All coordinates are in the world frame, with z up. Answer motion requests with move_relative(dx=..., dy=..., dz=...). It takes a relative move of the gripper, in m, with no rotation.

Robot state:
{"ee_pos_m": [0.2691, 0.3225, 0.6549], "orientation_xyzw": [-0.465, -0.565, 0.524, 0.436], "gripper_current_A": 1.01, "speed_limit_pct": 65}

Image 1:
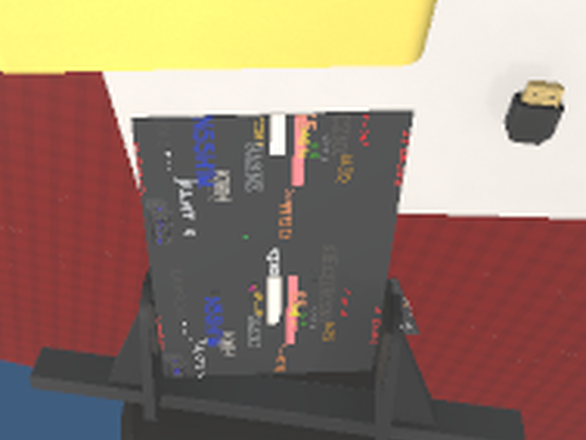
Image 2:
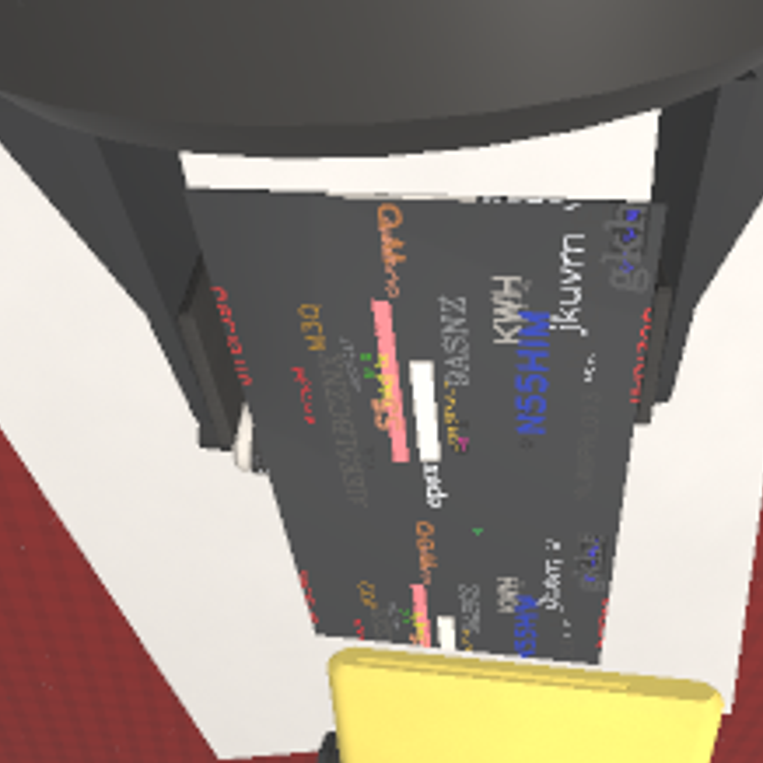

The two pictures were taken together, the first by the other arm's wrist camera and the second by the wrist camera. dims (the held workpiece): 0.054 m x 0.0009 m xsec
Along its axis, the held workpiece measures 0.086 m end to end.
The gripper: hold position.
move_relative(dx=0.0000, dy=0.0000, dz=0.0000)
